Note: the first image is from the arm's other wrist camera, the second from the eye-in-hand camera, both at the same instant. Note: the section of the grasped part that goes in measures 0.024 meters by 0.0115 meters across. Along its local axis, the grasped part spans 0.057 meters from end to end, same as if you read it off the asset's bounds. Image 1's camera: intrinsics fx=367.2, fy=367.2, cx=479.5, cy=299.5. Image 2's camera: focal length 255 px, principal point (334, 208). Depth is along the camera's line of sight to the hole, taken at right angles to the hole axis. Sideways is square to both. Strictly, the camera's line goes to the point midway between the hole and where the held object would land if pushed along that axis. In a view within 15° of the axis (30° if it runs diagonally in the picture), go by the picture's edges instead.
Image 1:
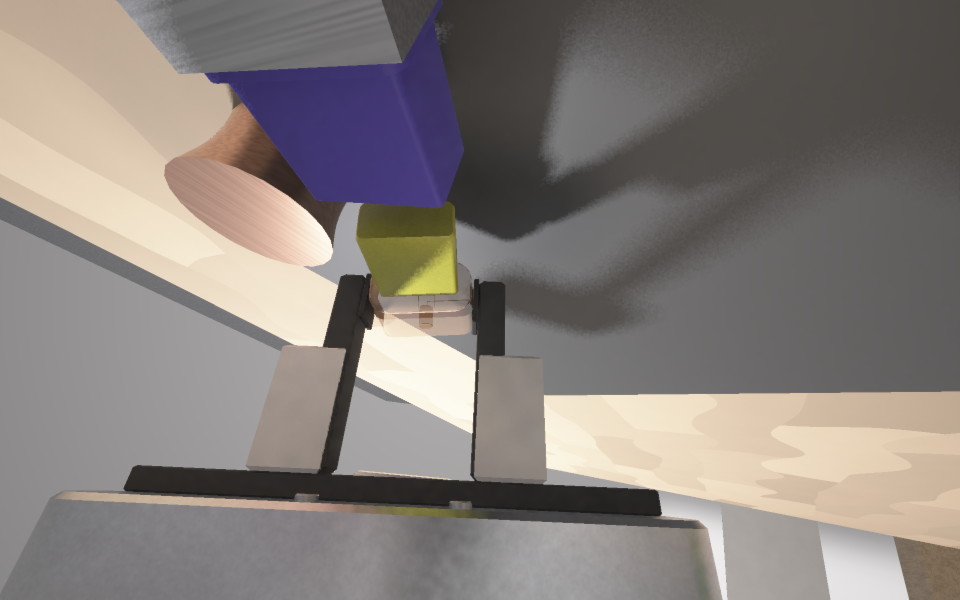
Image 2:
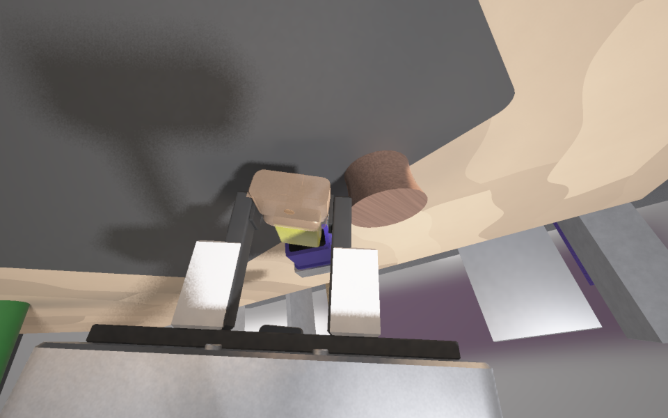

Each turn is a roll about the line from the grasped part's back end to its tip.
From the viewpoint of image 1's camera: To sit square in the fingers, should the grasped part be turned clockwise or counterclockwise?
clockwise

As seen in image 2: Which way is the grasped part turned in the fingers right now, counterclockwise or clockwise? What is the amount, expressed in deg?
clockwise, 6°

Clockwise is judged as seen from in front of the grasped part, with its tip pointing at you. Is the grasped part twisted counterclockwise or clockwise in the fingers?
counterclockwise

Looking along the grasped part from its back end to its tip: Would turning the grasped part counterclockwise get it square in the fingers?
yes
